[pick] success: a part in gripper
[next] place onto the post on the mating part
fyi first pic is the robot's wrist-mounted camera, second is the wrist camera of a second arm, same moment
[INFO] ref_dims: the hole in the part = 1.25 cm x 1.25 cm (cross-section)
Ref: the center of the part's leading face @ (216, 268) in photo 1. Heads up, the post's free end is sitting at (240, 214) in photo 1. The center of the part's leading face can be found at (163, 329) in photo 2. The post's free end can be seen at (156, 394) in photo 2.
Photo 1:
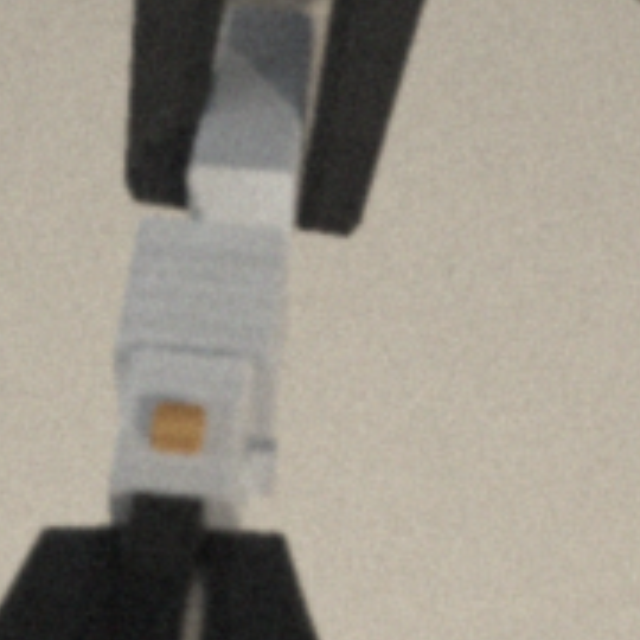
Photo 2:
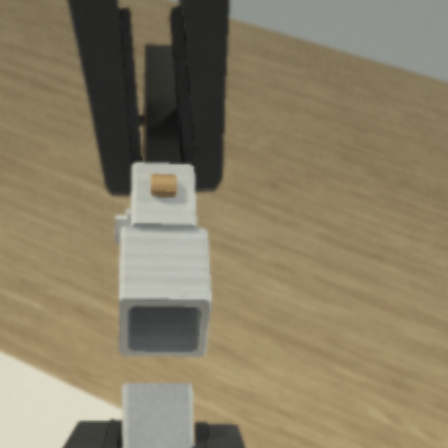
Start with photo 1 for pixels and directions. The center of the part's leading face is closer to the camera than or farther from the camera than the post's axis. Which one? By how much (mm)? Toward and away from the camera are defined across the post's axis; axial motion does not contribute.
0.2 mm closer
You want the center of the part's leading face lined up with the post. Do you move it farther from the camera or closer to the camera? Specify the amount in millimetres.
0.2 mm farther
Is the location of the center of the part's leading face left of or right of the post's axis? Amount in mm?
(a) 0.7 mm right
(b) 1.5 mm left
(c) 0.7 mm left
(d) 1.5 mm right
b
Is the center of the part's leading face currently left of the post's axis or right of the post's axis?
Left
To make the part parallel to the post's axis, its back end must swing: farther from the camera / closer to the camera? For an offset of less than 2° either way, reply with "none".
Closer
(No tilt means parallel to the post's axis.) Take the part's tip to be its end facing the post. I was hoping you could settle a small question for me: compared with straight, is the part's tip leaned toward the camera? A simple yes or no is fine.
Yes
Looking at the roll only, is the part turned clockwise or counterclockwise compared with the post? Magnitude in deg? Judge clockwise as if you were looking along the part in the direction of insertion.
0°
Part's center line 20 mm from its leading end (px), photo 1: (191, 425)
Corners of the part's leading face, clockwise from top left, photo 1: (138, 213), (290, 227), (289, 318), (146, 306)
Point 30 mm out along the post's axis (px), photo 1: (210, 375)
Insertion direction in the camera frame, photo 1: [0.05, -0.62, 0.78]
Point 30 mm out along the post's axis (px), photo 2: (154, 235)
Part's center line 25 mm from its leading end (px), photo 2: (162, 227)
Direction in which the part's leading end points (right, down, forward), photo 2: [0.06, 0.80, -0.59]
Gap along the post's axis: 11.7 mm
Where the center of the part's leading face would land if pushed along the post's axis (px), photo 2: (165, 393)
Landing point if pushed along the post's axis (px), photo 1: (227, 210)
